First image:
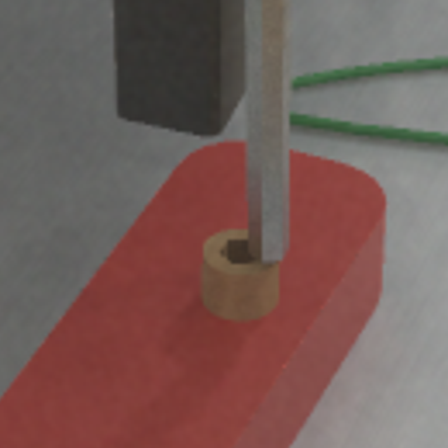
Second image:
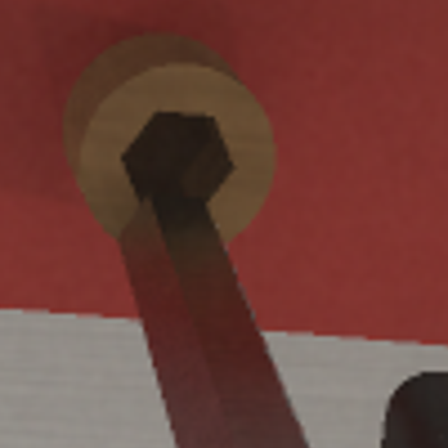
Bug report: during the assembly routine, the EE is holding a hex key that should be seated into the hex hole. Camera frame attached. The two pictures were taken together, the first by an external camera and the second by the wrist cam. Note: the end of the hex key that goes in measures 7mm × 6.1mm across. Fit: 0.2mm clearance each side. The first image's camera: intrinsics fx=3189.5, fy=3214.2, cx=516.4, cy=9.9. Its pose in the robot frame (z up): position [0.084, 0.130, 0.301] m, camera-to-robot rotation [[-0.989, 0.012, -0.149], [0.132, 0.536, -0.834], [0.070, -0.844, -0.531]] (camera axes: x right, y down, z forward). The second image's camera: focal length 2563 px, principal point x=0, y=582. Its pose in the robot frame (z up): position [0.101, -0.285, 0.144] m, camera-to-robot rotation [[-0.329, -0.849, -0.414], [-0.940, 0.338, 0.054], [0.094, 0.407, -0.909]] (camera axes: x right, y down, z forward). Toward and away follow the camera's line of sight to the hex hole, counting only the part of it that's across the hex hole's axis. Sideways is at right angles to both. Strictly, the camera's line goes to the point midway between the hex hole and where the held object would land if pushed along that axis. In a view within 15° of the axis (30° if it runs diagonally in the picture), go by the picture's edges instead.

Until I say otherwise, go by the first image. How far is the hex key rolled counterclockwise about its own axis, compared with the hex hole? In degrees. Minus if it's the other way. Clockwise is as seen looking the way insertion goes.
+3
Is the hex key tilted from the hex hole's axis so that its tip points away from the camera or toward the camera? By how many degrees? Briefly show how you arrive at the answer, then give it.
If it were straight, the hex key would be seen about 53° from end-on
It's seen about 50° from end-on
Its back end leans 53 - 50 = 3° toward the camera, so its tip points away from the camera
So: away, 3 degrees
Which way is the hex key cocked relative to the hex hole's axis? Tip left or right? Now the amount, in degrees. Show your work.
Tip at x=268, y=252
30 mm back along its center line: x=268, y=106
If it were straight, that would be at x=273, y=100
The difference has a component of 5.0 px left
At about 6.26 px/mm, that's 5.0 / 6.26 = 0.8 mm
Its back end leans asin(0.8 / 30) = 2° that way, so its tip points right
So: right, 2 degrees
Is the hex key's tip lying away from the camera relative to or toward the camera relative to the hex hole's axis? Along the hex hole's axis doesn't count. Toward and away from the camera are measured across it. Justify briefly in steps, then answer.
The first image: tip at x=268, y=252, hex hole at x=241, y=251
The second image: tip at x=170, y=239, hex hole at x=177, y=163
Let g be the gap along the axis, d the offset away from the first image's camera, and s the offset to the right in the first image
s ≈ 4.4 mm
In the first image it looks 0.0 mm out along the axis: 0.8 g + 0.6 d = 0.0
In the second image it looks -3.0 mm across the axis (right is positive): 0.95 d - 0.3 s = -3.0
Solving: g = 1.3 mm, d = -1.8 mm
So: toward
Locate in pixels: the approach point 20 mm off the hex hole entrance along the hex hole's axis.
x=244, y=151
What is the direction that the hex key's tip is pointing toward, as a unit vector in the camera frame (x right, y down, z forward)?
[-0.05, 0.81, 0.58]
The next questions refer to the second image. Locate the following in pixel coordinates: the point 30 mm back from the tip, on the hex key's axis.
x=223, y=391
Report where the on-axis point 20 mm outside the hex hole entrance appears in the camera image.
x=232, y=252
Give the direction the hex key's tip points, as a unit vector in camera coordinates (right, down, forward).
[-0.04, -0.40, 0.92]
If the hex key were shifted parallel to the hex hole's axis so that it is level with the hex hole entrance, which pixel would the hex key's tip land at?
x=167, y=233
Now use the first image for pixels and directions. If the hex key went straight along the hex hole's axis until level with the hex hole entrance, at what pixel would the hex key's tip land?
x=268, y=258
